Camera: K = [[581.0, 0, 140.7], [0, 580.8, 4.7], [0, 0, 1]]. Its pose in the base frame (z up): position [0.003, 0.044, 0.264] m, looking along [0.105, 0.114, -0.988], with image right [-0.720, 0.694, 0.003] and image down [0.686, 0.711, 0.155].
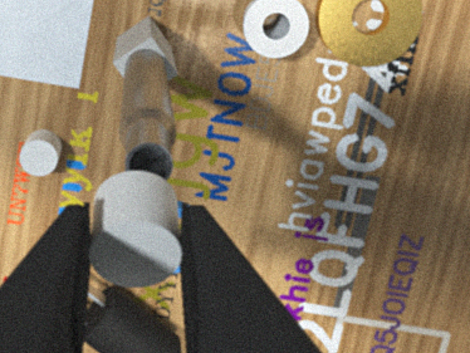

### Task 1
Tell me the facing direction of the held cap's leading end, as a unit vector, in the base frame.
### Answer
[-0.19, -0.20, -0.96]

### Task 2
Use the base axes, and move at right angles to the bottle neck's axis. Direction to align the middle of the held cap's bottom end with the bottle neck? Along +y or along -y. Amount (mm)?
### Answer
+y, 1.7 mm

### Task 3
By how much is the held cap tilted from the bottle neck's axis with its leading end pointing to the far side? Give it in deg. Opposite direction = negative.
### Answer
-16

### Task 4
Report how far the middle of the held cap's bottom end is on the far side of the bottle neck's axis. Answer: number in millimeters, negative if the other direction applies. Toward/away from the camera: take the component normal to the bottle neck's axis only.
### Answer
+0.5

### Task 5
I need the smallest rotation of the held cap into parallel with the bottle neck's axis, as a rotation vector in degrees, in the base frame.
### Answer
[12, -11, 0]

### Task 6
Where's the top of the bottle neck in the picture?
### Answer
[148, 166]

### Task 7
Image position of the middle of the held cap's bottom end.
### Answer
[135, 202]

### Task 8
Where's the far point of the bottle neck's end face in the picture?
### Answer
[149, 188]

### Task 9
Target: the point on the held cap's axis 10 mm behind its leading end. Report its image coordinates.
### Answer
[135, 240]

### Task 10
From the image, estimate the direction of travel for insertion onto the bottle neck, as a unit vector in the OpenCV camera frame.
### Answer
[0.00, -0.15, 0.99]

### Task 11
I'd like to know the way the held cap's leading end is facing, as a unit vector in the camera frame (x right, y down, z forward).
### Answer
[0.00, -0.42, 0.91]

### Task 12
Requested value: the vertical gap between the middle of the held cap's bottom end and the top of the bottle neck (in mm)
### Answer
16.5 mm

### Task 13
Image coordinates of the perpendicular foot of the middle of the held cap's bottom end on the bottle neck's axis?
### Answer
[150, 199]

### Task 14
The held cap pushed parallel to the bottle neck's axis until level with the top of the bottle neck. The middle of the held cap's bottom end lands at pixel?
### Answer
[136, 168]

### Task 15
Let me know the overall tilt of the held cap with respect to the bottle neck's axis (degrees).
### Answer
16°
